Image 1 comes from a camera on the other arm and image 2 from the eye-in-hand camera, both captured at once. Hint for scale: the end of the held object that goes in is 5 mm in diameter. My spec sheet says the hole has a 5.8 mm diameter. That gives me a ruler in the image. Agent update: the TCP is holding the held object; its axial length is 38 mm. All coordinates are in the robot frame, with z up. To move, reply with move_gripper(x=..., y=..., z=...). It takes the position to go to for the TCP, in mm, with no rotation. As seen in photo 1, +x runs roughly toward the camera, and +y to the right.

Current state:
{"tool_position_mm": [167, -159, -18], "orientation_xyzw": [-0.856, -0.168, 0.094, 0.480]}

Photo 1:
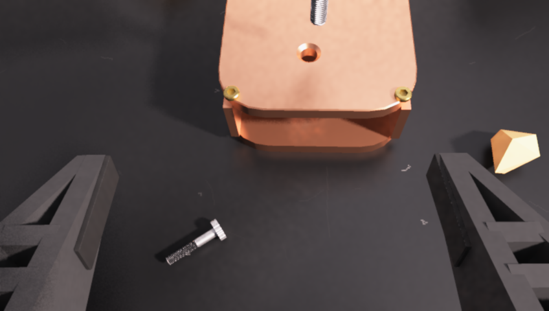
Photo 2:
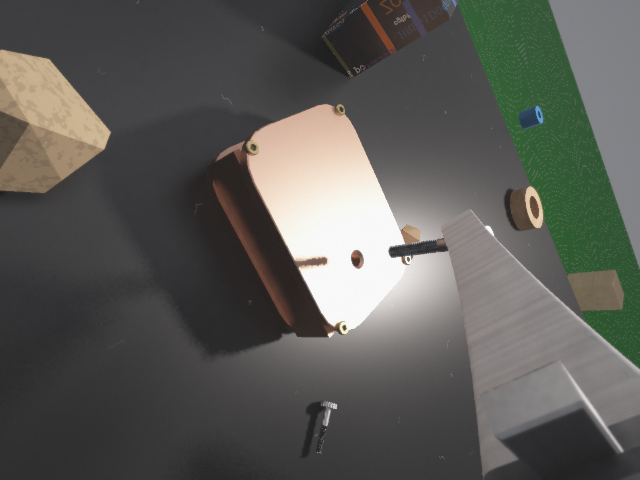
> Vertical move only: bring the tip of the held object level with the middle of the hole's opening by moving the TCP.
move_gripper(x=167, y=-159, z=-34)
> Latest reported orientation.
[-0.856, -0.168, 0.094, 0.480]
